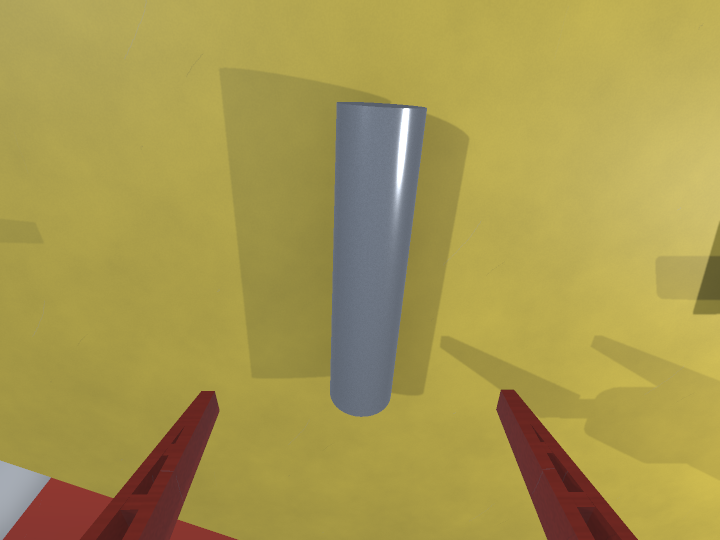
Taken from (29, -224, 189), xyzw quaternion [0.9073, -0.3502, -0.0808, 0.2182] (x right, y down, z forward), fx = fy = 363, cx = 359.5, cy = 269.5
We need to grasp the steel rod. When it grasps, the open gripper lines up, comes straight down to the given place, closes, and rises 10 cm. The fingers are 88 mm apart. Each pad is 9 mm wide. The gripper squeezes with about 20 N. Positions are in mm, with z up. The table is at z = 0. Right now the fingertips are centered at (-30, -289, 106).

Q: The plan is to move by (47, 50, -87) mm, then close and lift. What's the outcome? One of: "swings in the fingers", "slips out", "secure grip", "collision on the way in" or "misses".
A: swings in the fingers

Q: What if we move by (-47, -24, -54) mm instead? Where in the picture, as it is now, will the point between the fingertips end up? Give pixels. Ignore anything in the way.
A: (320, 390)

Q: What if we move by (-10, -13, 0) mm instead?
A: (360, 435)
